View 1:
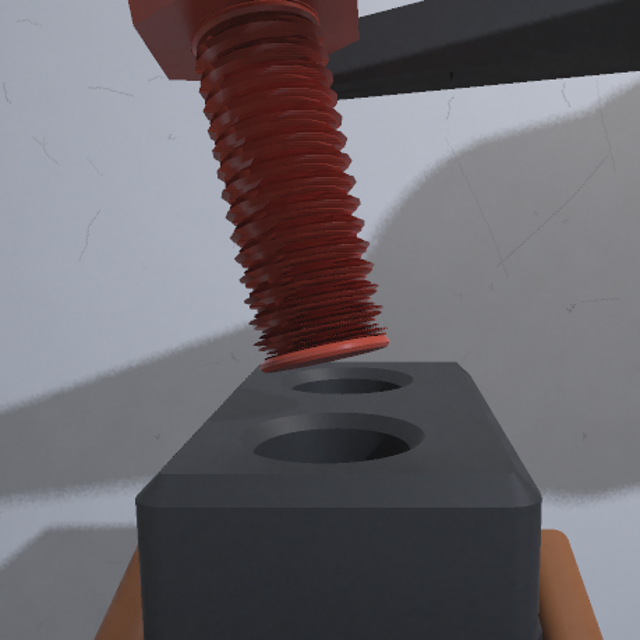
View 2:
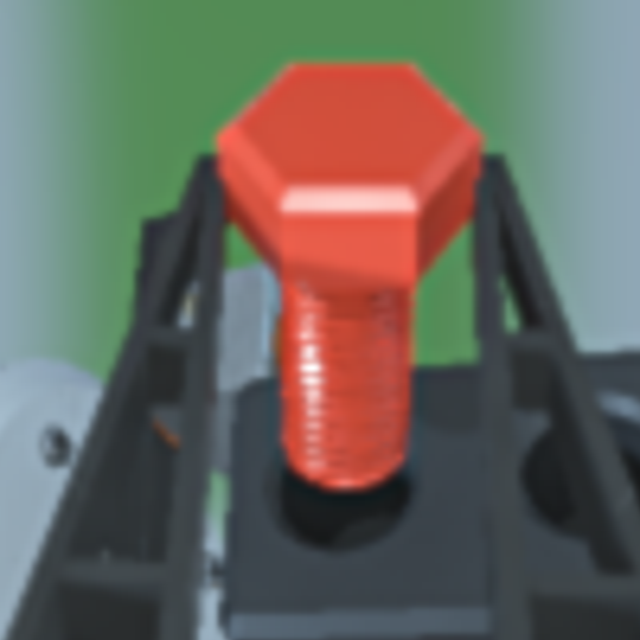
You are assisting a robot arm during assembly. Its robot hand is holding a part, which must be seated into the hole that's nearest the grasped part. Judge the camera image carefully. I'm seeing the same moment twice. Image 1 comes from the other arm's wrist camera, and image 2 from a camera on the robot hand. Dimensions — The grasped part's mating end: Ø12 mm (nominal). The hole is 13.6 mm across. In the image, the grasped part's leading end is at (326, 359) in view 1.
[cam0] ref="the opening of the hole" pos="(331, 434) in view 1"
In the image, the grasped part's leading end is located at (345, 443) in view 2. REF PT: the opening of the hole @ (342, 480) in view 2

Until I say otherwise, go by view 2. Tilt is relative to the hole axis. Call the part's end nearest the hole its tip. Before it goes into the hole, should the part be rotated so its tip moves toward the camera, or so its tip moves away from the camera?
It should be rotated so its tip moves away from the camera.
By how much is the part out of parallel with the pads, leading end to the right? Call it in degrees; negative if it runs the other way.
0
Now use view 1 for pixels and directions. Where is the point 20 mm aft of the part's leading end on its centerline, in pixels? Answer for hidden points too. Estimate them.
(278, 139)
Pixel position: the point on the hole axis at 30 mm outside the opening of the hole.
(326, 72)
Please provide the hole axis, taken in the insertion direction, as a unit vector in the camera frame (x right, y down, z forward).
[0.01, 0.99, 0.16]
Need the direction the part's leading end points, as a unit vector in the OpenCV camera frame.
[0.21, 0.98, -0.04]
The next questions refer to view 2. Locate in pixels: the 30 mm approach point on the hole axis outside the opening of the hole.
(273, 315)
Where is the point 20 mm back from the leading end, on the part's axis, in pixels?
(347, 293)
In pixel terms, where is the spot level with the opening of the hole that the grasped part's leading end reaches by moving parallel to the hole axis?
(358, 474)
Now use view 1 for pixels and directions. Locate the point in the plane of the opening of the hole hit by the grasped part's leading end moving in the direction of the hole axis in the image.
(327, 430)
